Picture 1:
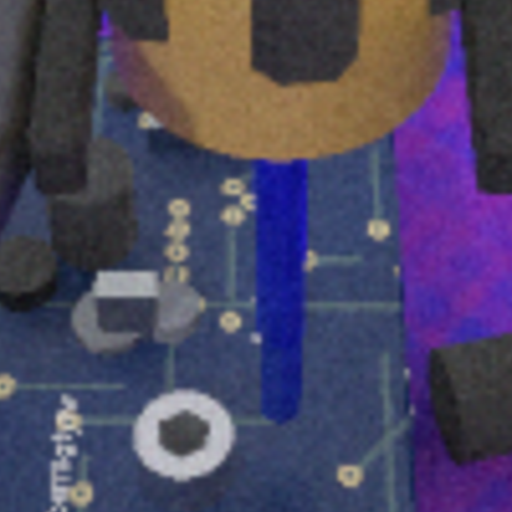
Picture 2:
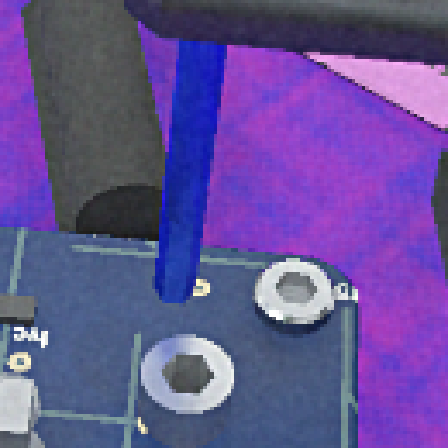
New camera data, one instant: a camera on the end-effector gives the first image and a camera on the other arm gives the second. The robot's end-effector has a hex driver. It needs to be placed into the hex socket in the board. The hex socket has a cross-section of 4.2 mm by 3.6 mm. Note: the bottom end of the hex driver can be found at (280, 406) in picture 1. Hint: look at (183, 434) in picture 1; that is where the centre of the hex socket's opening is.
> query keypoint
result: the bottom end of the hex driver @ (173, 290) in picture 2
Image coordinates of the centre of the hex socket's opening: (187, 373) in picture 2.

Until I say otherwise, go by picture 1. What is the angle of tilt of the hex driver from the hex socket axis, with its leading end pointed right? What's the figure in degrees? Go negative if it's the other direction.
0

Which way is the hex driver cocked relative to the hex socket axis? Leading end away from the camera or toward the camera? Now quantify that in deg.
Away, 1°

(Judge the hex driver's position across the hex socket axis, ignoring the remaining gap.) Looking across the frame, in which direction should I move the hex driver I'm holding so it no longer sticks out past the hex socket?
To the left.

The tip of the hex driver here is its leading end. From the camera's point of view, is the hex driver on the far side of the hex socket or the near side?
The far side
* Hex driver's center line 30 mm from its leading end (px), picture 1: (280, 138)
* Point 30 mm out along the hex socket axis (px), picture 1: (164, 166)
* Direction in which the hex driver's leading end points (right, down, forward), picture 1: [0.00, 0.70, 0.71]
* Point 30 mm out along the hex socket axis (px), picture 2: (220, 98)
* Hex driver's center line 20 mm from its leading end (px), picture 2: (194, 113)
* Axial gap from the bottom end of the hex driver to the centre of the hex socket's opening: 1.0 mm
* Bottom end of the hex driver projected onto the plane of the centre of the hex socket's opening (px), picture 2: (173, 298)
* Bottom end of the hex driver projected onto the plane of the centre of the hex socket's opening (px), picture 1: (280, 414)

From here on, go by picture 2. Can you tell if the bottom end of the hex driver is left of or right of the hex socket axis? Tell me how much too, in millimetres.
Left, 1.7 mm

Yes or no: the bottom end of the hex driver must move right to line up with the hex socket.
Yes
